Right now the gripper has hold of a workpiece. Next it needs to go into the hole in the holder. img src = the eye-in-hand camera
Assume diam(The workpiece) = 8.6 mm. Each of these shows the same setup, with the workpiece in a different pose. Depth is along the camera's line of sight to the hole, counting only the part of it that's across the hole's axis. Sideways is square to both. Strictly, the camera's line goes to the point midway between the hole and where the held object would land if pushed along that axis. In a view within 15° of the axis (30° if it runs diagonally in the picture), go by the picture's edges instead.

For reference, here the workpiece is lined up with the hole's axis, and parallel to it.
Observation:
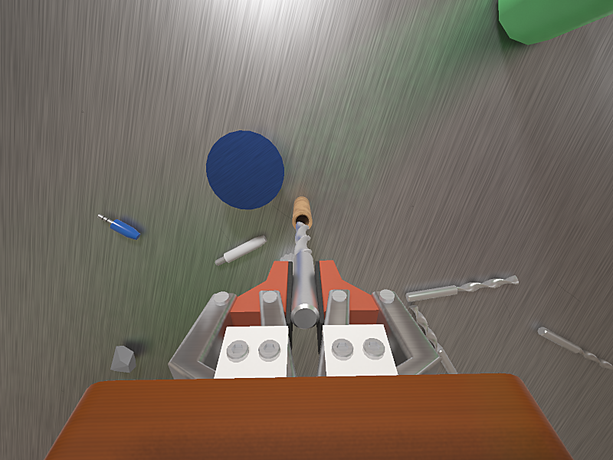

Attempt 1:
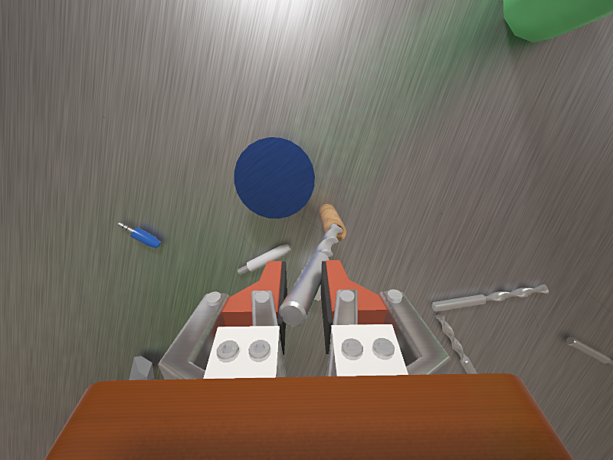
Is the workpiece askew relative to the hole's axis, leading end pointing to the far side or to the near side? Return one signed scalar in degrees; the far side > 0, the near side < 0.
7
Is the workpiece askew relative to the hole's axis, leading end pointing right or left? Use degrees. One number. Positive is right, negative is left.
13

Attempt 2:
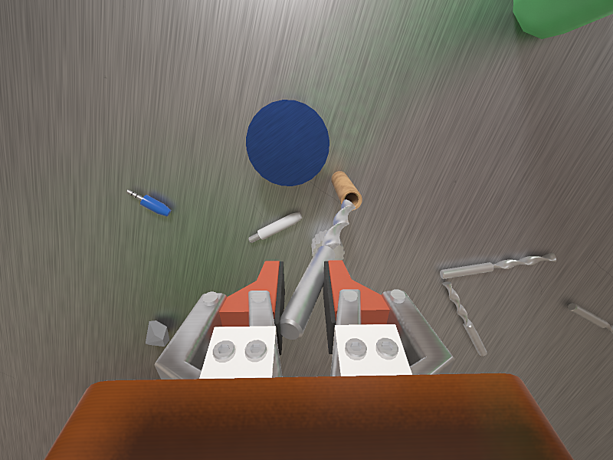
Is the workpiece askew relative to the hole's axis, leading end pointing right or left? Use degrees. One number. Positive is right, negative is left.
19

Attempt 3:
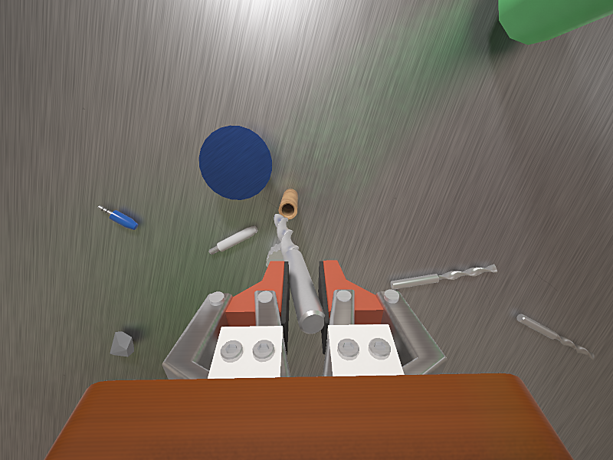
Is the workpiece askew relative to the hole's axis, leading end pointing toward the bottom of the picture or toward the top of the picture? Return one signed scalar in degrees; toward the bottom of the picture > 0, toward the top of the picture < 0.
-4
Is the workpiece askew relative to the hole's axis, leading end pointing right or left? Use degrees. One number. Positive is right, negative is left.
-9

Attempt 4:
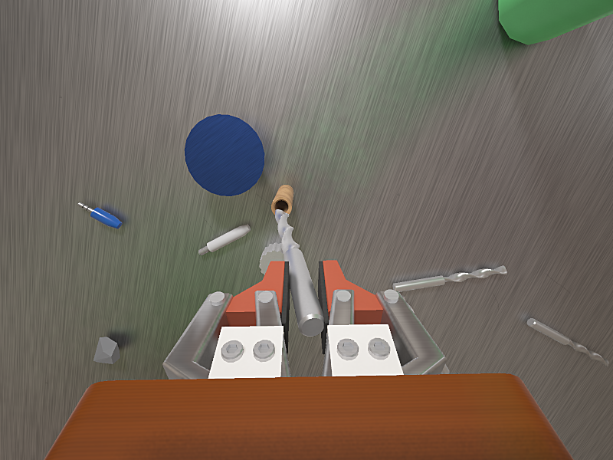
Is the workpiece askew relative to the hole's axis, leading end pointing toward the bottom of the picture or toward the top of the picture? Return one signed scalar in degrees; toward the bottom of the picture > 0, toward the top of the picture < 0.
-6
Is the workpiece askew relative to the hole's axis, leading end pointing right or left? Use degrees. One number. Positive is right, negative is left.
-9

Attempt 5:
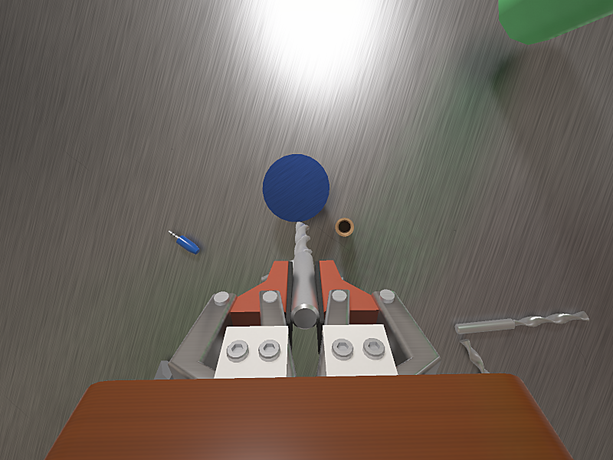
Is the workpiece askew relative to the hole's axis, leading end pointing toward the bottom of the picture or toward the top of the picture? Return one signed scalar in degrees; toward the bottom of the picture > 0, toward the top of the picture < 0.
-15
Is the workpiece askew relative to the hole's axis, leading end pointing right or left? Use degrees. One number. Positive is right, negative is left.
-8
